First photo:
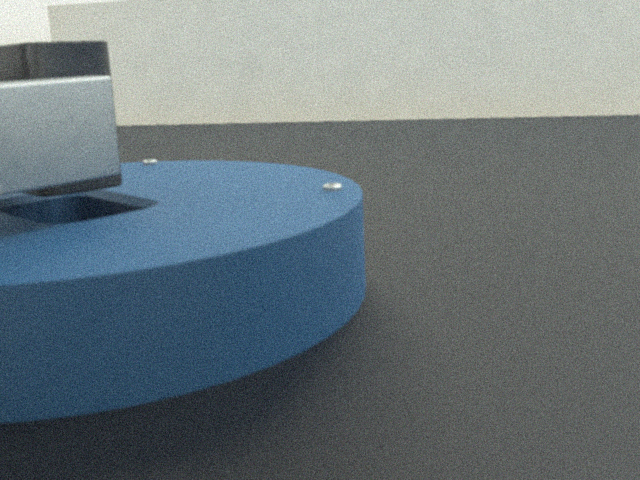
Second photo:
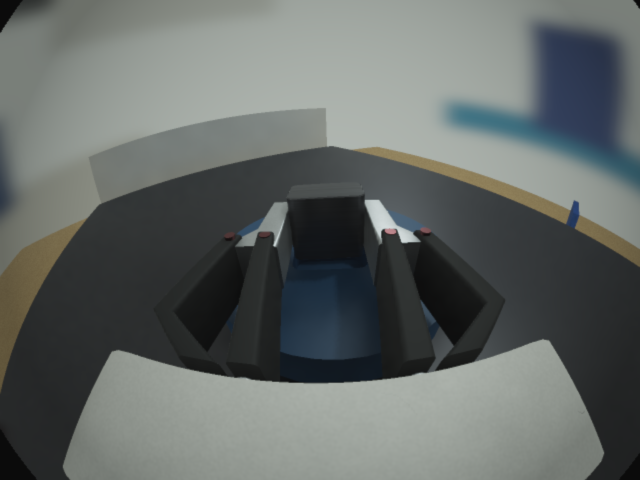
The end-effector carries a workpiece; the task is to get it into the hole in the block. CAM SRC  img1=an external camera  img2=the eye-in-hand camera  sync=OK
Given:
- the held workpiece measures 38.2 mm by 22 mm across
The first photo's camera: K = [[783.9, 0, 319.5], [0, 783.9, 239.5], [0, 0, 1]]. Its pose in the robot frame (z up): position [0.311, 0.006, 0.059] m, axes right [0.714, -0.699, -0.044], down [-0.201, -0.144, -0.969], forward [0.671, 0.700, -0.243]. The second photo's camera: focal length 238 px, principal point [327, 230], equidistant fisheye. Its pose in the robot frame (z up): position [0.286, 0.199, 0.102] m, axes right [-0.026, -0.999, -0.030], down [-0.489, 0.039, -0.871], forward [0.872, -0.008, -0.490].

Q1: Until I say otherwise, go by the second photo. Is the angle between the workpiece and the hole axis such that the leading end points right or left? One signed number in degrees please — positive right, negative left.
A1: 1.1
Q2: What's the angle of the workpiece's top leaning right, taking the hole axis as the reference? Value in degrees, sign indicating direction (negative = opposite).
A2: -1.1
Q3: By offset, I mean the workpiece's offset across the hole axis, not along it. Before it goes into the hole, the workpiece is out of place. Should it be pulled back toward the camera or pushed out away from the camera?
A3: Pushed out
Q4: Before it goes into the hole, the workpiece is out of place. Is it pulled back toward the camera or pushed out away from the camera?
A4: Pulled back
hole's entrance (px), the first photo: [69, 203]
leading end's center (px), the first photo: [53, 185]
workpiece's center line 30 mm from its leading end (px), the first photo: [38, 66]
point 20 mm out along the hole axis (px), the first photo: [59, 127]
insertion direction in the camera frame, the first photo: [0.04, 0.97, 0.24]
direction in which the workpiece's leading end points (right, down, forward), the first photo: [0.05, 0.97, 0.22]
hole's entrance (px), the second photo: [330, 252]
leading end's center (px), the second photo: [328, 248]
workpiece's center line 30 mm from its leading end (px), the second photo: [326, 199]
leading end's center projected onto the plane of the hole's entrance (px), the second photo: [329, 255]
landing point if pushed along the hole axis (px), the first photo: [56, 205]
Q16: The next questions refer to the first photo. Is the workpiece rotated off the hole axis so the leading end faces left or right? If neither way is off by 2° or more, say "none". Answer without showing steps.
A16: none
